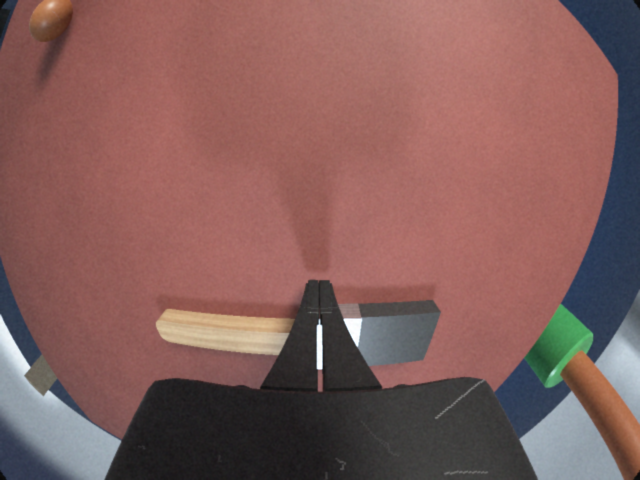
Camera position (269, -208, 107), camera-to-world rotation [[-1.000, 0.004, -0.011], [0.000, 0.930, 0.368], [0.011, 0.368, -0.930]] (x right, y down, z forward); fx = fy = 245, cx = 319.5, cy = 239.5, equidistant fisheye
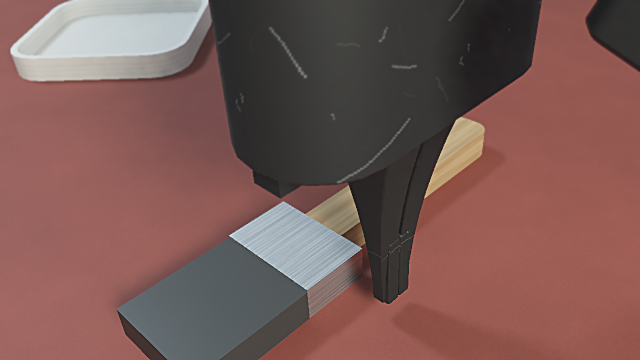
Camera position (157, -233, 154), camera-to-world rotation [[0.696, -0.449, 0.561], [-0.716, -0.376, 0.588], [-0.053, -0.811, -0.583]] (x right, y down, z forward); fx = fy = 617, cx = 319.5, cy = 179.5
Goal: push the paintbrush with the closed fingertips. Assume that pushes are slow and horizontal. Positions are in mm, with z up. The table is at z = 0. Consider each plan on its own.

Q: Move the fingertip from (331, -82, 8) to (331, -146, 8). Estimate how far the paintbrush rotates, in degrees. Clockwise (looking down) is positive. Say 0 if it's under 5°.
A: 28

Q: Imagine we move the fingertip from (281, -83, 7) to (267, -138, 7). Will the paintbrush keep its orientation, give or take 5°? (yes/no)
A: no

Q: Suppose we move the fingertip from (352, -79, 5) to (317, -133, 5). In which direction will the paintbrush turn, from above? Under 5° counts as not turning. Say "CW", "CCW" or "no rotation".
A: CW
